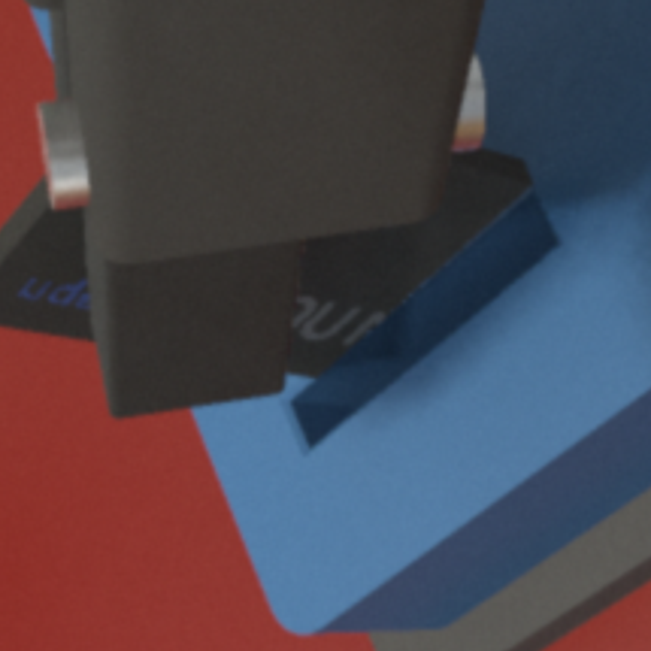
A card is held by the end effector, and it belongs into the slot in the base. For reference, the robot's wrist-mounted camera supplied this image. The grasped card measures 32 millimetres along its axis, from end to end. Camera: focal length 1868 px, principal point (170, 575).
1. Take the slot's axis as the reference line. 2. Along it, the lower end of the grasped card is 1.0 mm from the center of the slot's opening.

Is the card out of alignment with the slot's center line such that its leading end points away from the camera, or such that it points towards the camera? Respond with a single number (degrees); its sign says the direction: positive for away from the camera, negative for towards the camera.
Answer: -7

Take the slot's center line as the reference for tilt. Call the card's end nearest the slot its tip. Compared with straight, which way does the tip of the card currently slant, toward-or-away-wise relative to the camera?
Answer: Toward the camera

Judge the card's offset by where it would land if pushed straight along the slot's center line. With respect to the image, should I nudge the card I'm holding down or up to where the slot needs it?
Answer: down

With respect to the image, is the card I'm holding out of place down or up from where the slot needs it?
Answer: up

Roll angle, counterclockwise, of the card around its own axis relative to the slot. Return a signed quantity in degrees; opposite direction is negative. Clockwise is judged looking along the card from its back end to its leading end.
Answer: -1

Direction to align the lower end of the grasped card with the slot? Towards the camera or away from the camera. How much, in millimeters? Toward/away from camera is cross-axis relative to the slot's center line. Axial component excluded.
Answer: Away, 1 mm

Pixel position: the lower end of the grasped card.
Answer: (415, 276)

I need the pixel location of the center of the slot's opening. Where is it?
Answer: (410, 326)

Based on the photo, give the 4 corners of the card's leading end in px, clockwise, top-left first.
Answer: (310, 356), (525, 159), (535, 184), (318, 379)

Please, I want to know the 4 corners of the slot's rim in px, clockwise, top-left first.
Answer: (284, 400), (528, 189), (554, 242), (305, 449)

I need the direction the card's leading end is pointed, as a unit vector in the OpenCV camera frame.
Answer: [0.80, 0.06, 0.60]

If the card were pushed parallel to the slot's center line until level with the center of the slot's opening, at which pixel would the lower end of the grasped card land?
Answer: (424, 277)
